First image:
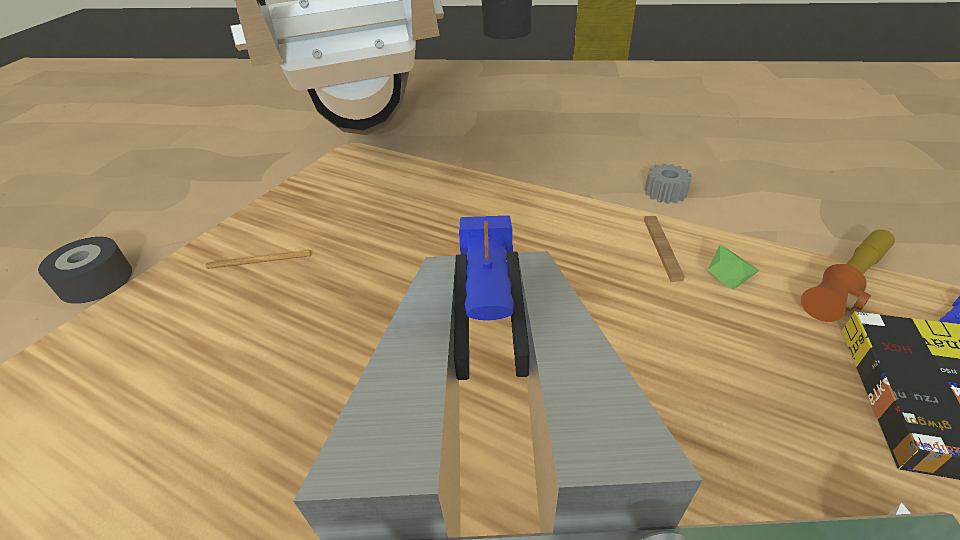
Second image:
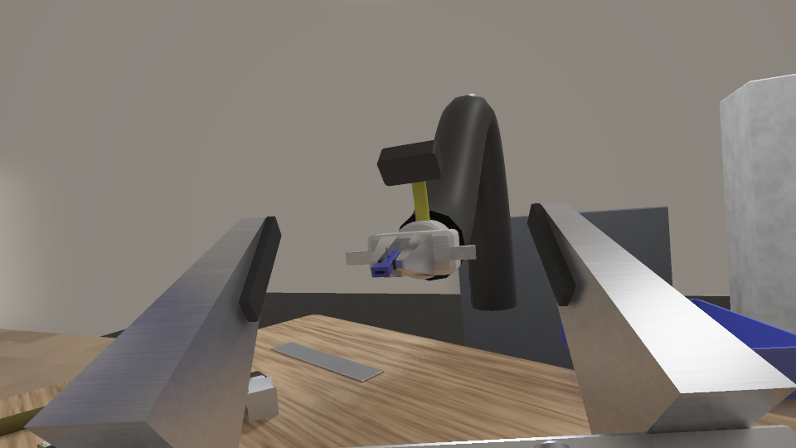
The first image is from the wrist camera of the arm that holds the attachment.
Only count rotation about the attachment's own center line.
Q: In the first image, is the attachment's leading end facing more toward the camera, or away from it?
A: Away
